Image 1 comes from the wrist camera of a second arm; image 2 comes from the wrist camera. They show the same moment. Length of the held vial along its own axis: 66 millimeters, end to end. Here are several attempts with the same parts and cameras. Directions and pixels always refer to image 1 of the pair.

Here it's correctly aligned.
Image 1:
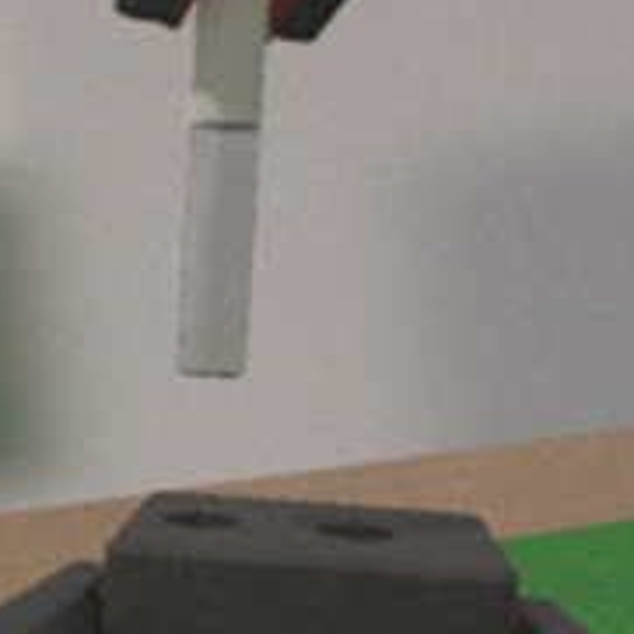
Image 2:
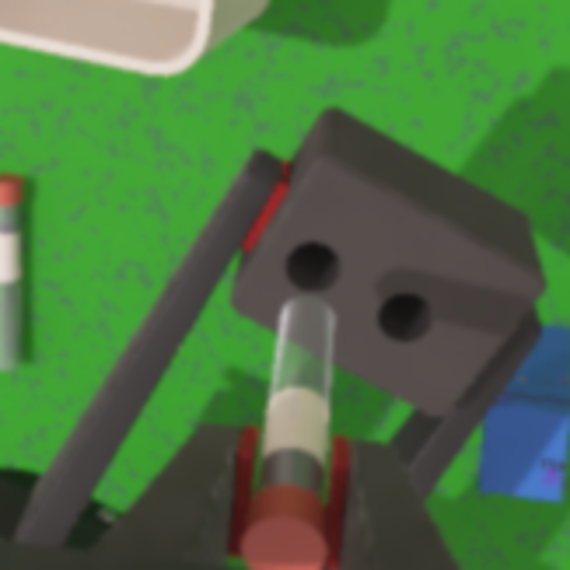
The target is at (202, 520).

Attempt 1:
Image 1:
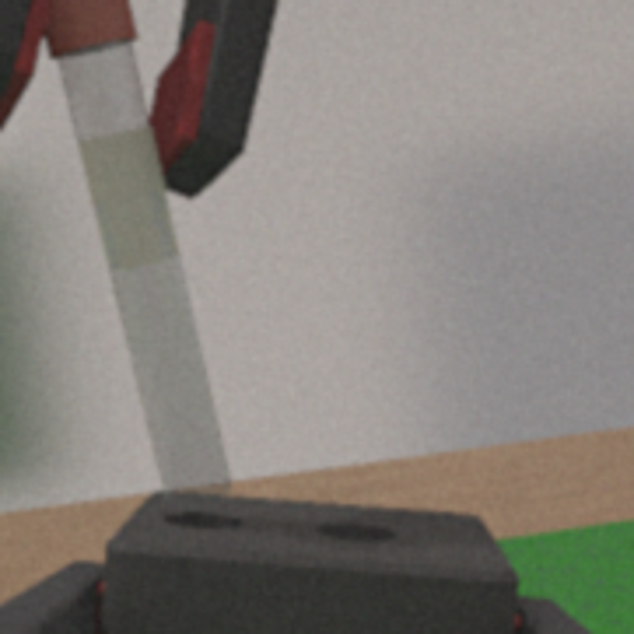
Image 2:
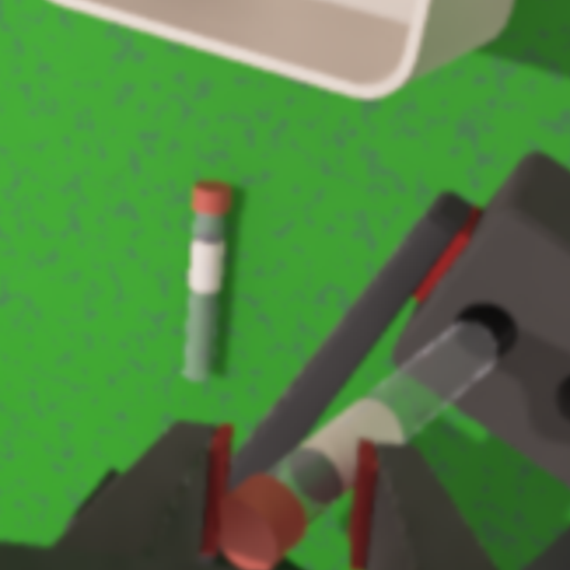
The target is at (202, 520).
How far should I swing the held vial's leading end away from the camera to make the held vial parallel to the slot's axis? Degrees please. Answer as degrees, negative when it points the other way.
-7
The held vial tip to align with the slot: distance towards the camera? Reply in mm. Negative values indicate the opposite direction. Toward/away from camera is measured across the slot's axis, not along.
-2

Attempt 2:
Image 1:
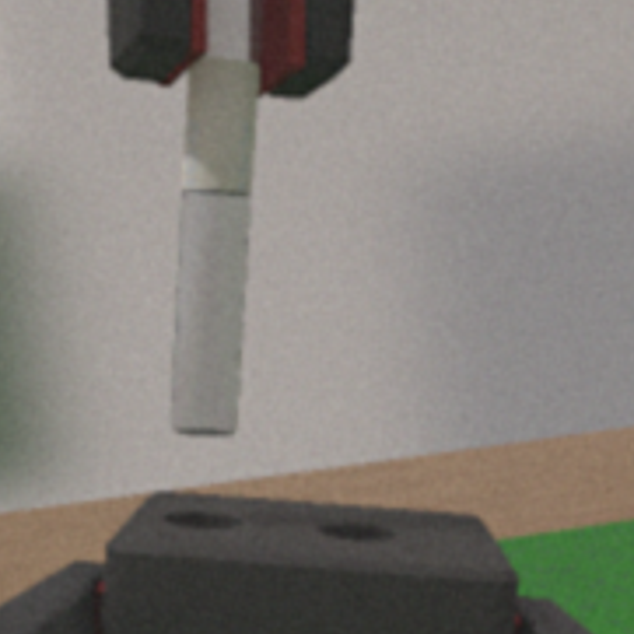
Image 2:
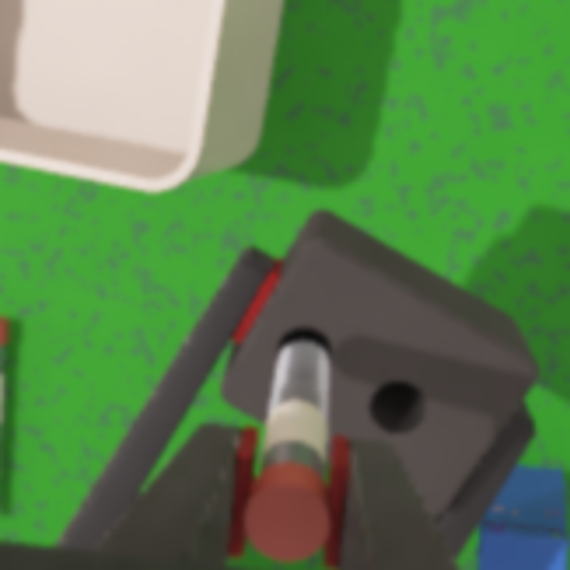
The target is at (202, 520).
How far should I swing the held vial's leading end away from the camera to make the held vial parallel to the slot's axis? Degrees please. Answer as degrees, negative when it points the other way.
0
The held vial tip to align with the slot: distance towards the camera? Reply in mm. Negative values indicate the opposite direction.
2

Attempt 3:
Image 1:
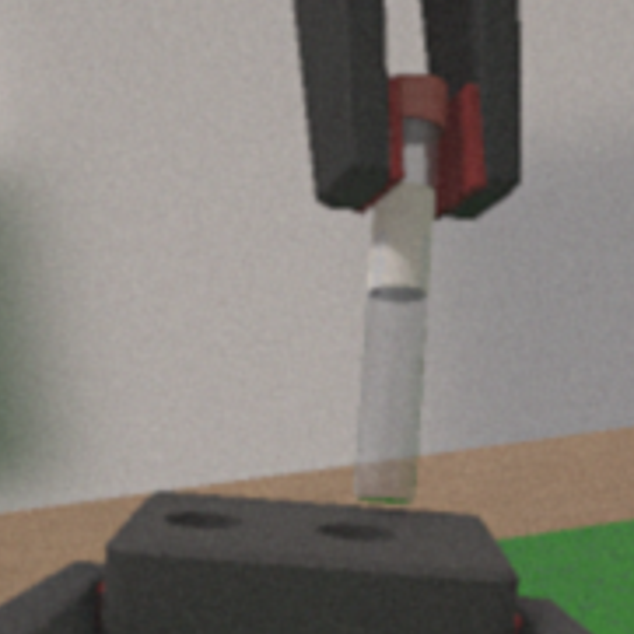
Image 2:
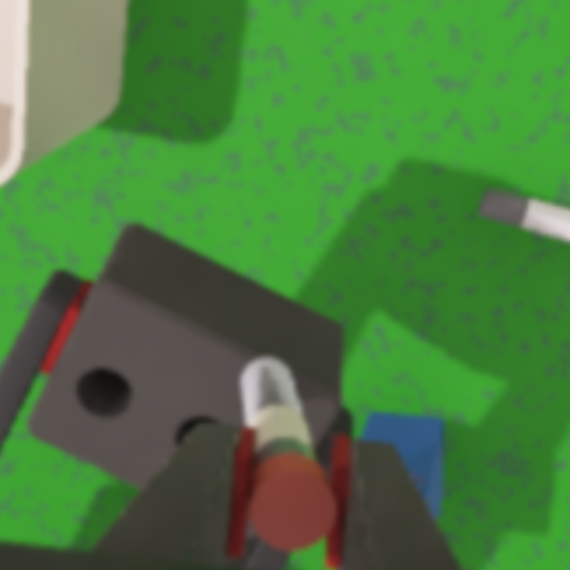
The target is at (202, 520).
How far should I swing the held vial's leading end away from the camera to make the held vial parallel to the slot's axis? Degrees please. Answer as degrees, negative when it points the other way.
16
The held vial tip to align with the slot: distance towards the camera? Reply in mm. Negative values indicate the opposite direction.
18

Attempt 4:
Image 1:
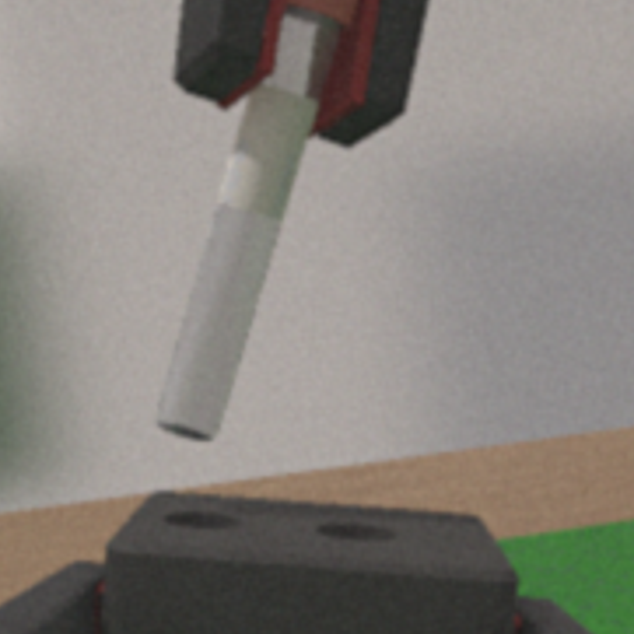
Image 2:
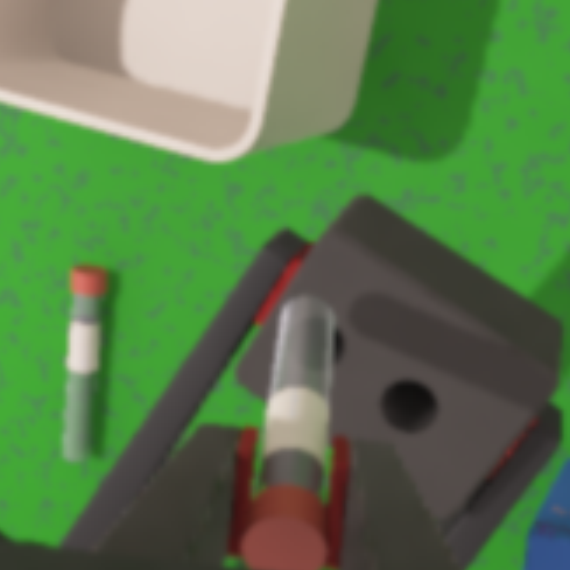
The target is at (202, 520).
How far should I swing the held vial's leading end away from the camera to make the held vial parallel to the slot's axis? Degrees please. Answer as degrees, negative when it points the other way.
-4
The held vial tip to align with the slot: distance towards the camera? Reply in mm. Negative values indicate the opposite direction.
9

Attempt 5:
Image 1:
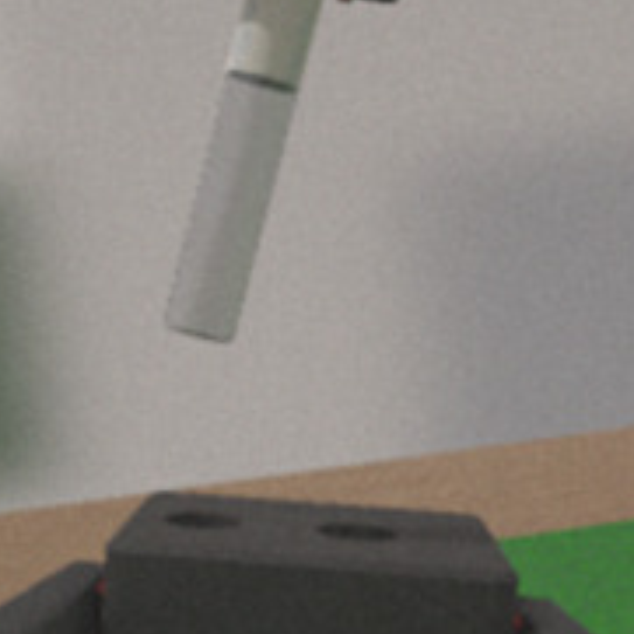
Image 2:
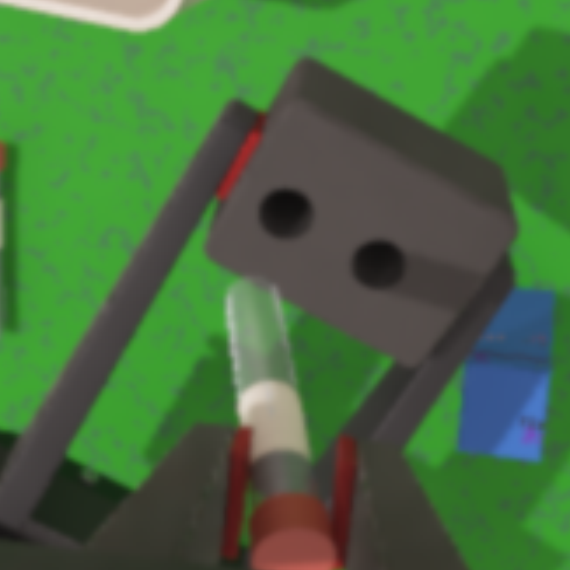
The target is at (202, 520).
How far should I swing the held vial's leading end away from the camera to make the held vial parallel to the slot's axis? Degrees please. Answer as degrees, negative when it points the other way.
-1
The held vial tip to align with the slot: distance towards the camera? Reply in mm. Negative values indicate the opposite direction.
-6
